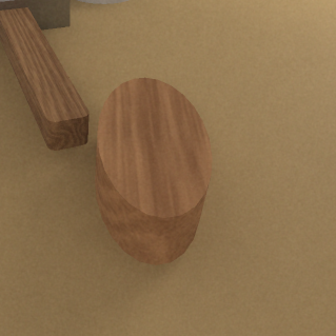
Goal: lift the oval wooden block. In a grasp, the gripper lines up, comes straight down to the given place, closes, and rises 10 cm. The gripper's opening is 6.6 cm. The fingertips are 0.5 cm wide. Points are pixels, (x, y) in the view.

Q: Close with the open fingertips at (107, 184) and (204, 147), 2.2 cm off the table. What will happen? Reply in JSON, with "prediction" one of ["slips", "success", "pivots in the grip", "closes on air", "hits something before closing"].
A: {"prediction": "hits something before closing"}
